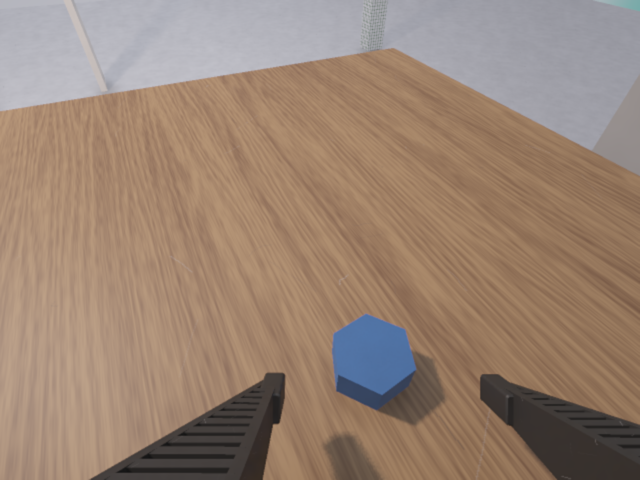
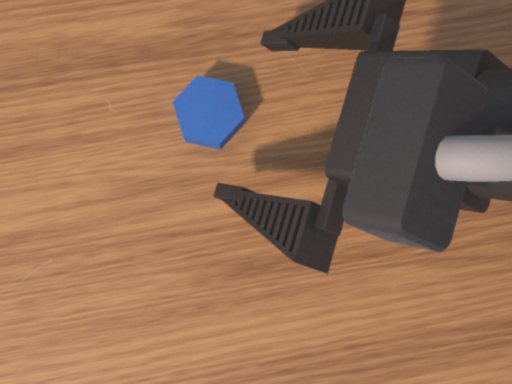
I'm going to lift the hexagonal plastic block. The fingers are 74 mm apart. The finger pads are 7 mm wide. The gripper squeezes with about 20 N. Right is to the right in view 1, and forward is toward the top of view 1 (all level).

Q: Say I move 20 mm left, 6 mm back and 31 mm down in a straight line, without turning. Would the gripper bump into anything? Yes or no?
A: Yes
